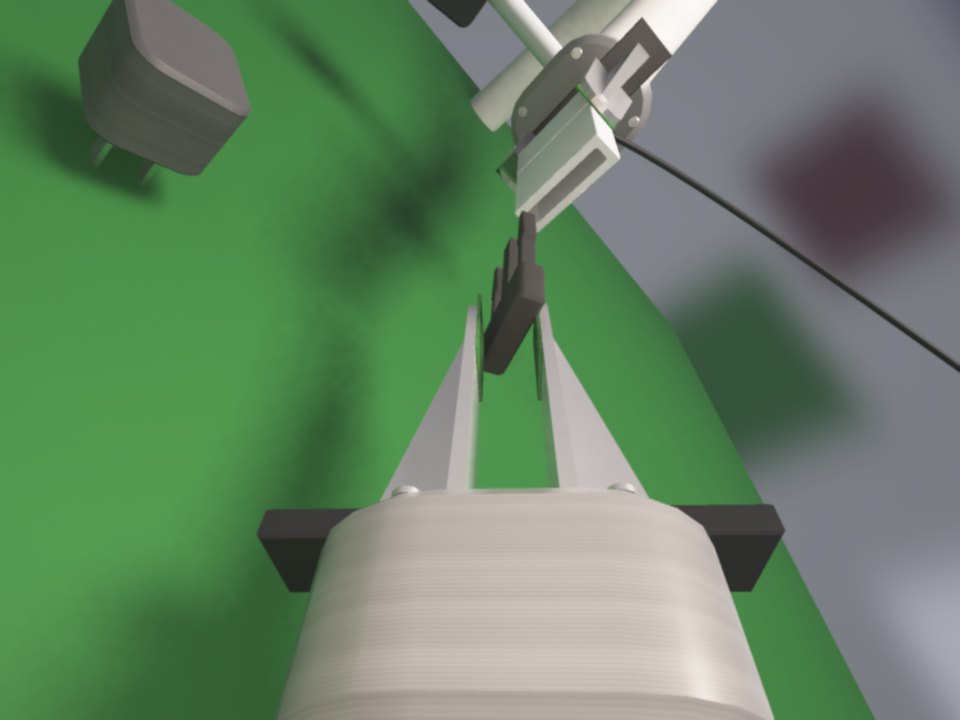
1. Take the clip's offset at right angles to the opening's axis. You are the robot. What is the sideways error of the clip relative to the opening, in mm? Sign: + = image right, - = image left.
-17.1 mm
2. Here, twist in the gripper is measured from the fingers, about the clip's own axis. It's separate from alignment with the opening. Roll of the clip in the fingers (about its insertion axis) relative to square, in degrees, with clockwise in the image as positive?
22°
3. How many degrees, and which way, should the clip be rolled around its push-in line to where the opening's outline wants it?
23° clockwise.
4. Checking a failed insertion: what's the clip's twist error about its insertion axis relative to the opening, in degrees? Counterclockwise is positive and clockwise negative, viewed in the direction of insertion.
23°
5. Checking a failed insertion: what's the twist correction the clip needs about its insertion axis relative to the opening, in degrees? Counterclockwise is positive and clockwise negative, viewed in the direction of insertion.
-23°
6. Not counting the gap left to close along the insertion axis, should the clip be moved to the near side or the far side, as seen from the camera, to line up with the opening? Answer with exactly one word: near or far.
near
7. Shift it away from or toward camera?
Toward
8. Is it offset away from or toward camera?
Away
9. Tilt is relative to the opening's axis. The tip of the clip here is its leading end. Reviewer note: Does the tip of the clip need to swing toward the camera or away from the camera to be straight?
The tip needs to swing 6° away from the camera.
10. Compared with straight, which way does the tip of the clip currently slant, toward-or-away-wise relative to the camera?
Toward the camera
